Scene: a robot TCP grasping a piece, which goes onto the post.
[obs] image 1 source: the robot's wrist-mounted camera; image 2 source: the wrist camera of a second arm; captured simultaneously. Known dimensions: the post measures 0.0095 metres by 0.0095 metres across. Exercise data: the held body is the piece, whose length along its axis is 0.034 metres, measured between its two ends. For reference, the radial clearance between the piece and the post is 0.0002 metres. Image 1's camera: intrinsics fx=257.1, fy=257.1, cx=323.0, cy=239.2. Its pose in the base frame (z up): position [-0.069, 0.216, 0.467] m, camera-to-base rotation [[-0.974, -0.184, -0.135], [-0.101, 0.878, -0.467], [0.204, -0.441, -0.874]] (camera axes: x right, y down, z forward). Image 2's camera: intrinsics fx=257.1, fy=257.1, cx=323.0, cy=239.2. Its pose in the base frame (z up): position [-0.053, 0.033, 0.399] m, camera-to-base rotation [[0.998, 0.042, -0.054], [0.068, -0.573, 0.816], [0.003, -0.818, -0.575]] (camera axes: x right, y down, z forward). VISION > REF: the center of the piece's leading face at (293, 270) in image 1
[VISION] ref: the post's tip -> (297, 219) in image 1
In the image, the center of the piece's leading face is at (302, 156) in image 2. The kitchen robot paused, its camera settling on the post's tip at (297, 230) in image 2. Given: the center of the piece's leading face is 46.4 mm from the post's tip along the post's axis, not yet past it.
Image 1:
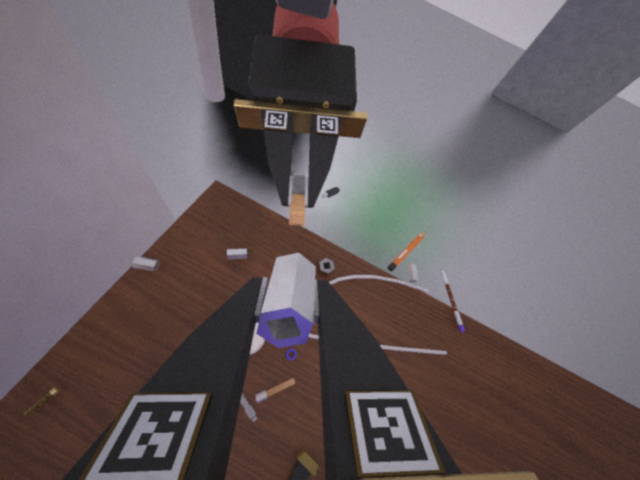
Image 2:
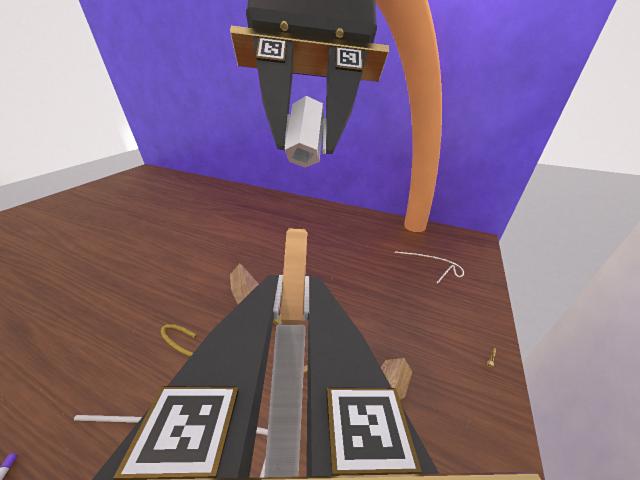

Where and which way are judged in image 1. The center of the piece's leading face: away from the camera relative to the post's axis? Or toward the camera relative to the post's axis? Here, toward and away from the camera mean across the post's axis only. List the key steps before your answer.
Image 1: leading end at (293, 270), post at (297, 219)
Image 2: leading end at (302, 156), post at (297, 230)
Let g be the gap along the axis, d the offset away from image 1's camera, and s the offset to the right in image 1
s ≈ 0.0 mm
In image 1 it looks 23.5 mm out along the axis: 0.35 g + 0.94 d = 23.5
In image 2 it looks 41.6 mm out along the axis: 0.95 g - 0.32 d - 0.01 s = 41.6
Solving: g = 46.4 mm, d = 7.7 mm
Answer: Away

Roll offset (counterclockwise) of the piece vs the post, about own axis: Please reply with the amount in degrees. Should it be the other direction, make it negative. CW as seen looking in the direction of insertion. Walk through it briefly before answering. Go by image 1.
Across its leading end, its midline runs from (273, 274) to (314, 266)
Matched to the post, that would run from (272, 269) to (314, 272)
So it's rolled about 19° counterclockwise
Answer: 19

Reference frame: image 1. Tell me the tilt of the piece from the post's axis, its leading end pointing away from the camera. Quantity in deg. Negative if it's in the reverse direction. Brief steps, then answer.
If it were straight, the piece would be seen about 32° from end-on
It's seen about 37° from end-on
Its tail end leans 37 - 32 = 5° away from the camera, so its leading end points toward the camera
Answer: -5

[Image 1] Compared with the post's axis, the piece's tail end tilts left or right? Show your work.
Leading end at (293, 270)
30 mm back along its center line: (285, 320)
If it were straight, that would be at (290, 315)
The difference has a component of 5.1 px left
At about 2.83 px/mm, that's 5.1 / 2.83 = 1.8 mm
Its tail end leans asin(1.8 / 30) = 3° that way, so its leading end points right
Answer: Left

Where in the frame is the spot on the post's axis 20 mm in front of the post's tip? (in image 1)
(296, 232)

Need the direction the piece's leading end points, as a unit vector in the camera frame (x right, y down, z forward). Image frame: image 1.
[0.00, -0.49, 0.87]

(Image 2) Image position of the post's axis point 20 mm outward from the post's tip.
(299, 192)

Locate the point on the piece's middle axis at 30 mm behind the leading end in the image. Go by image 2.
(308, 115)

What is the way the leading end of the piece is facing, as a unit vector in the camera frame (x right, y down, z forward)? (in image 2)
[-0.08, 0.93, -0.37]

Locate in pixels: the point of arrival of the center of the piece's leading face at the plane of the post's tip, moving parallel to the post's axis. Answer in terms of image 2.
(297, 235)

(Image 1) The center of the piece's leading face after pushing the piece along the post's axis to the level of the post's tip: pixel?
(296, 231)
